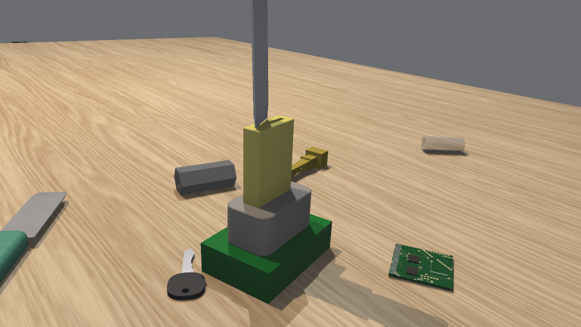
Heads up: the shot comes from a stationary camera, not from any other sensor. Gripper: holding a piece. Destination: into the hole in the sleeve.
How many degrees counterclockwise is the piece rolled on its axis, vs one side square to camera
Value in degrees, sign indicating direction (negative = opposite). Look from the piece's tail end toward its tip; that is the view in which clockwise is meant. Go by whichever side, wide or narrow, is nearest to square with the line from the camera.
-18

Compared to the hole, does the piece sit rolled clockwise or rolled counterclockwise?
Counterclockwise

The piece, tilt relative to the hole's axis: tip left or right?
Right

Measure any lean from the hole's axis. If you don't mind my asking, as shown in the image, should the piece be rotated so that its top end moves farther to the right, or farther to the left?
Its top end should move 2° farther to the right.

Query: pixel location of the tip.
(261,122)

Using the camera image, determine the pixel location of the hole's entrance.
(269,122)

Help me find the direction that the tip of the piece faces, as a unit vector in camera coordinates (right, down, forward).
[-0.01, 0.92, 0.38]

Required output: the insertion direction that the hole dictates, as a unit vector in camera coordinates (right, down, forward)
[-0.04, 0.93, 0.37]

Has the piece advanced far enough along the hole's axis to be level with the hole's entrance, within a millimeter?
Yes

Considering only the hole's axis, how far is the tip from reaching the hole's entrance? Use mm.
1 mm

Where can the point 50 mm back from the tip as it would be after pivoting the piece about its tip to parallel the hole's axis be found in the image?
(263,29)

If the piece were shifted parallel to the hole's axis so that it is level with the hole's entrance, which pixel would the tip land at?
(261,124)
